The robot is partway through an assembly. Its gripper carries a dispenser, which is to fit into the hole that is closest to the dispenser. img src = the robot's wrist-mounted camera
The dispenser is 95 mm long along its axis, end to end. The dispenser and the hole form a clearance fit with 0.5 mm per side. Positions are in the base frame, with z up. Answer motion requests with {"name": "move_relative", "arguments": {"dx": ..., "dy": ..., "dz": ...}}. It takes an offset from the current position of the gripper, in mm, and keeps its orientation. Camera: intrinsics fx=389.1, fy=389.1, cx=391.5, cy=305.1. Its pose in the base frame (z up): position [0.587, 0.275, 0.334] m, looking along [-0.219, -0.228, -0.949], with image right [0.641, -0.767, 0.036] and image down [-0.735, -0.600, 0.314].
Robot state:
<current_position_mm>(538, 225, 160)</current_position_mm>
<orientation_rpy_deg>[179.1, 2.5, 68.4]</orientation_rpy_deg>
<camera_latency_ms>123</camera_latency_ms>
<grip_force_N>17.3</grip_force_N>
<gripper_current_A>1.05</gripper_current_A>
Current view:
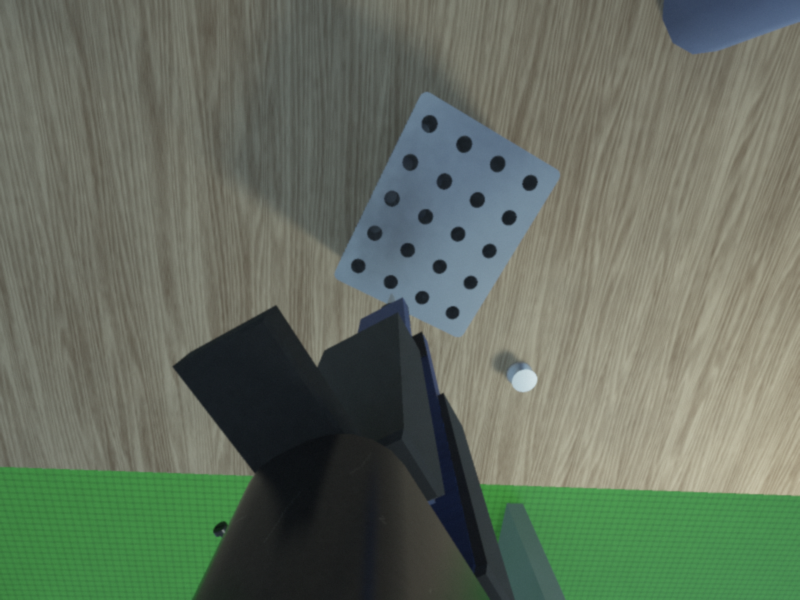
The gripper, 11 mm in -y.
{"name": "move_relative", "arguments": {"dx": 0, "dy": -11, "dz": 0}}

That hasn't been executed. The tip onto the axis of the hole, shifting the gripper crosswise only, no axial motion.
{"name": "move_relative", "arguments": {"dx": 0, "dy": 0, "dz": 0}}
